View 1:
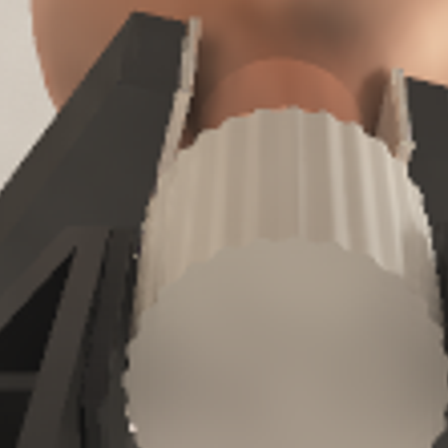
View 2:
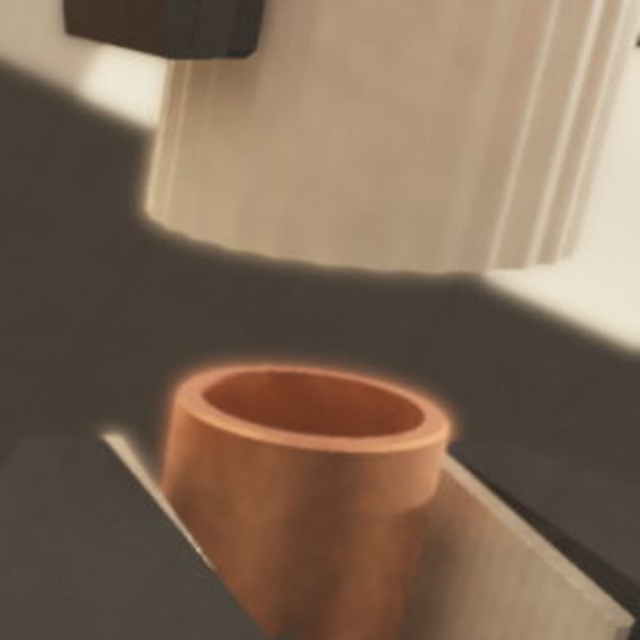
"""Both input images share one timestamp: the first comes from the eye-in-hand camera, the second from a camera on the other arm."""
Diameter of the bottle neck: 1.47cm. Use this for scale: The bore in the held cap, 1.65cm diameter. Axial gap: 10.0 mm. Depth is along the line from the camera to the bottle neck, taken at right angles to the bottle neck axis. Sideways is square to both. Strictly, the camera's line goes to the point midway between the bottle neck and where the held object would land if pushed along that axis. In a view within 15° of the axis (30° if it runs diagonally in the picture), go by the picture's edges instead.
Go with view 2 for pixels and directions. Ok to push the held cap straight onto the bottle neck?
Yes. It's lined up and straight, so slide it straight on.
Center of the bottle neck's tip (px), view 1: [280, 194]
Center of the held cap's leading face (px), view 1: [286, 241]
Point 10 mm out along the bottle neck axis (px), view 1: [279, 243]
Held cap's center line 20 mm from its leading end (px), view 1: [287, 357]
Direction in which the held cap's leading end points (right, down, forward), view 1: [0.01, -0.40, 0.92]
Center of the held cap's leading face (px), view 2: [352, 224]
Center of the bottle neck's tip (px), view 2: [310, 402]
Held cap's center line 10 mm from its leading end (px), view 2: [393, 28]
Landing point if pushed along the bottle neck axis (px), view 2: [316, 400]
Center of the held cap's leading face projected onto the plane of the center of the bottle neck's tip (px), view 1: [286, 192]
